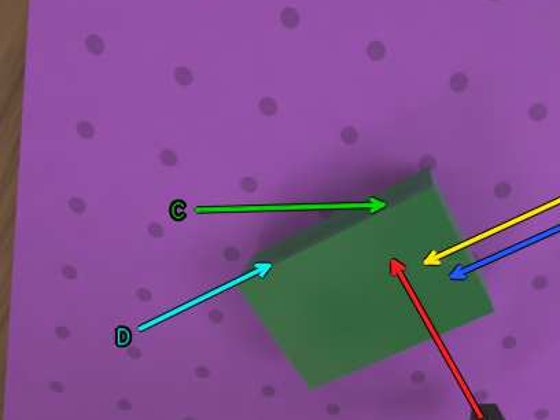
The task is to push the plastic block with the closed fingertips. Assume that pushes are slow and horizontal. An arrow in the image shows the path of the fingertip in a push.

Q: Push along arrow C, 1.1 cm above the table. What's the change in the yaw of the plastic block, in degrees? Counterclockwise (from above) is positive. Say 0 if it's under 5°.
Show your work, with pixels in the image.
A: The push goes from (197, 210) to (382, 204).
In the image, it goes mostly right.
The center of mass is at (368, 281). Projected to the push's height, it's at (367, 288).
The push's line passes above the center of mass.
Pushing right, above the center of mass, turns it clockwise.
Answer: -15
